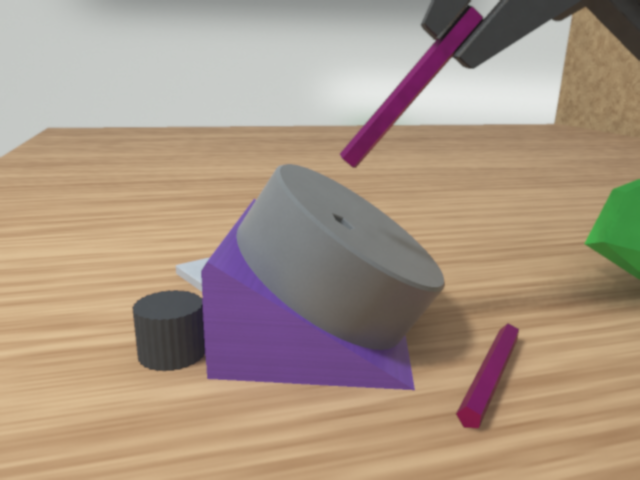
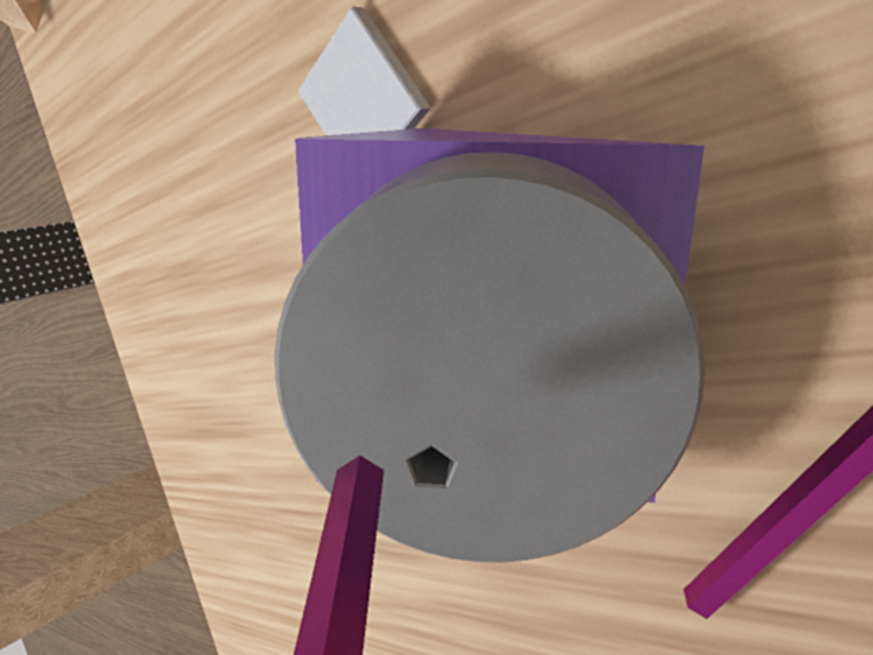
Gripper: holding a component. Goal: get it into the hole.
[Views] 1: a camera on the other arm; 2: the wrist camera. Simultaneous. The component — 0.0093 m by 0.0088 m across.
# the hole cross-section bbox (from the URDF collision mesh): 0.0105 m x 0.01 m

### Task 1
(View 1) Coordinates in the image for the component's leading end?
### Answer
(347, 161)
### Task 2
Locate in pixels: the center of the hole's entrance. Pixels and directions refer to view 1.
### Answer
(343, 221)
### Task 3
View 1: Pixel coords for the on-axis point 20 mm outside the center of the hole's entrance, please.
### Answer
(370, 182)
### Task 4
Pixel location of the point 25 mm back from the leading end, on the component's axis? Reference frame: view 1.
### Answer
(387, 115)
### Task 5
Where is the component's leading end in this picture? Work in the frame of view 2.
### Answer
(360, 476)
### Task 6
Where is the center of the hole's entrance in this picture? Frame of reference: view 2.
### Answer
(431, 468)
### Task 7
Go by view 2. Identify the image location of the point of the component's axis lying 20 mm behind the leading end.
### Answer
(349, 542)
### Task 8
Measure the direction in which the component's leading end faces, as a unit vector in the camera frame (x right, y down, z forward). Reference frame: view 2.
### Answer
[-0.01, -0.35, 0.94]
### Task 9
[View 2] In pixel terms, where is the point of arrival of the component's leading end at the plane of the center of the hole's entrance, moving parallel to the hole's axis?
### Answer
(379, 427)
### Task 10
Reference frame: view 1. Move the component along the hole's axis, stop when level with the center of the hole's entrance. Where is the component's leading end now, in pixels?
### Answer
(321, 200)
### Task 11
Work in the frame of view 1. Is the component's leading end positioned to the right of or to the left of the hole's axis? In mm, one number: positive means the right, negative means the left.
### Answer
-12.9
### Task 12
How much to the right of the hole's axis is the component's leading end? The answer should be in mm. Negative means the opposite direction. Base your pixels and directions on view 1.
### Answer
-12.9
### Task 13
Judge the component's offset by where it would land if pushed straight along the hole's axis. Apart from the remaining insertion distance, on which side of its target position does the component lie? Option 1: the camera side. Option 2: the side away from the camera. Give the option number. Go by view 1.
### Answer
2
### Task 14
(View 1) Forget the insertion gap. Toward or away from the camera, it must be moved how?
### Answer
Toward the camera
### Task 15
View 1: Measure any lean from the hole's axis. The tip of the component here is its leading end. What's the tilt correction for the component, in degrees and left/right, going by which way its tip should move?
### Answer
6° right
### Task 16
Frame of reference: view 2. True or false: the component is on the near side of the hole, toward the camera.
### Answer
True
